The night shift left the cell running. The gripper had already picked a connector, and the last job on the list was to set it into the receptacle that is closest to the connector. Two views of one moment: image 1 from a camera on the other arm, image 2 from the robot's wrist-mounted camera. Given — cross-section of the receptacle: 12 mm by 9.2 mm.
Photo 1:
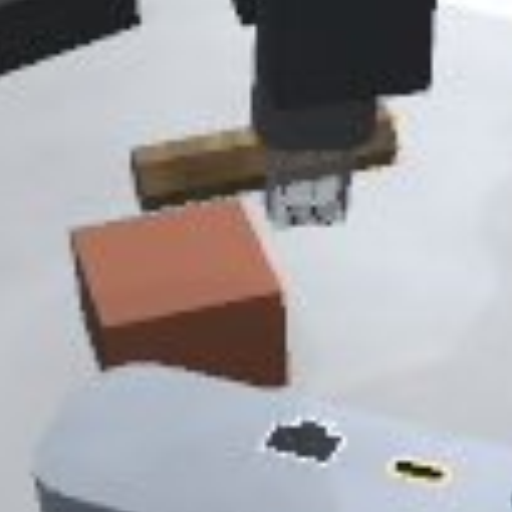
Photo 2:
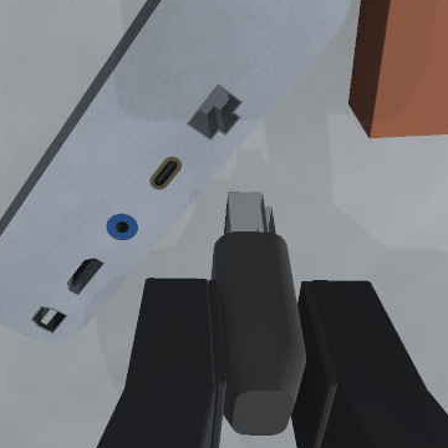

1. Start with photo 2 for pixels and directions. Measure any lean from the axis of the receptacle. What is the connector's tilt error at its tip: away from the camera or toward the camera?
The tip is off by 5.8° toward the camera.
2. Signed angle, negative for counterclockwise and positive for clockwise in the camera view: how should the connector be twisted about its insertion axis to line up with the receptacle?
34.9°
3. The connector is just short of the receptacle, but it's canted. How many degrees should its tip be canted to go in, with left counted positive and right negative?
+3.4°
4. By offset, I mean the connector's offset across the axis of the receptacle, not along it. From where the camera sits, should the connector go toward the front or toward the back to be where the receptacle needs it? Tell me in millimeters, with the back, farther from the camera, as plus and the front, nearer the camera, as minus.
-3.1 mm
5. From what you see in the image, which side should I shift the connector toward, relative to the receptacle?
The left
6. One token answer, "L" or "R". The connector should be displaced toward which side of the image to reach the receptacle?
L
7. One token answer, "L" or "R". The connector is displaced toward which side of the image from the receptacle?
R
